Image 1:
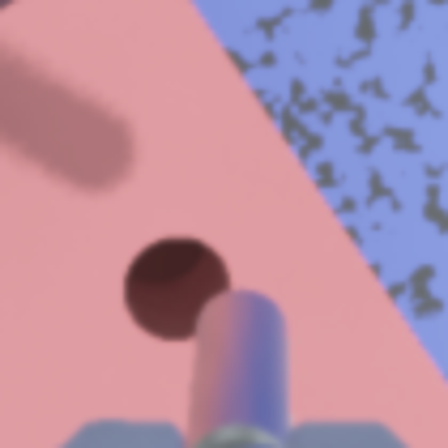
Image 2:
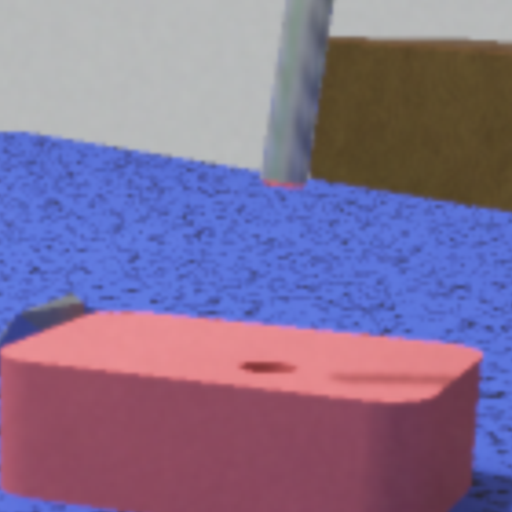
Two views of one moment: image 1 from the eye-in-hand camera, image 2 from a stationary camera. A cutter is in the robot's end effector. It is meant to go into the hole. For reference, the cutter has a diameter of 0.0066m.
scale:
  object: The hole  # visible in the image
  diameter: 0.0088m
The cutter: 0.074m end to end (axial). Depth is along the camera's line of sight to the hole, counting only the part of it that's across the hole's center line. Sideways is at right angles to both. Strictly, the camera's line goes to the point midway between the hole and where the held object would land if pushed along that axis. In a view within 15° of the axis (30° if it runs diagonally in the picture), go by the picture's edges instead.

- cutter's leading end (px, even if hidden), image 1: (242, 331)
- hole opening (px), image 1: (177, 288)
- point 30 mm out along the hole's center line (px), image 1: (217, 396)
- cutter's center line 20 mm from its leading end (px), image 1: (239, 414)
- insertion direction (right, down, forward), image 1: [-0.12, -0.19, 0.97]
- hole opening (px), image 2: (268, 367)
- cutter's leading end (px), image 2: (282, 186)
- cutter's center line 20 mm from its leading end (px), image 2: (303, 40)
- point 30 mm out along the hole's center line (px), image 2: (278, 161)
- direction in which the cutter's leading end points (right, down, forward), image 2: [-0.13, 0.96, 0.23]
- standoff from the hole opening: 26.9 mm
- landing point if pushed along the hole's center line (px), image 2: (273, 373)
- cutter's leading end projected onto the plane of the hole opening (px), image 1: (203, 242)
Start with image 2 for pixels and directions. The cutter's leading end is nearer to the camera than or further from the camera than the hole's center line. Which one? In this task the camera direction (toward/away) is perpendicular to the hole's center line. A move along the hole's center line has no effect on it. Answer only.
nearer
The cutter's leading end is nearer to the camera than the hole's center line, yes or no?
yes
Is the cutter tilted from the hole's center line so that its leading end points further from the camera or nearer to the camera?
nearer
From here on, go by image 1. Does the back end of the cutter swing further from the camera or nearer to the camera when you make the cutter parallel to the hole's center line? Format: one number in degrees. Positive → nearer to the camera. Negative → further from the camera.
-3
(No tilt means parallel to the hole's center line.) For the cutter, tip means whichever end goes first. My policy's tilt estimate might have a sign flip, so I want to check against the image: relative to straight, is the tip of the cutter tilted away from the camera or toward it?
The tip is tilted away from the camera.
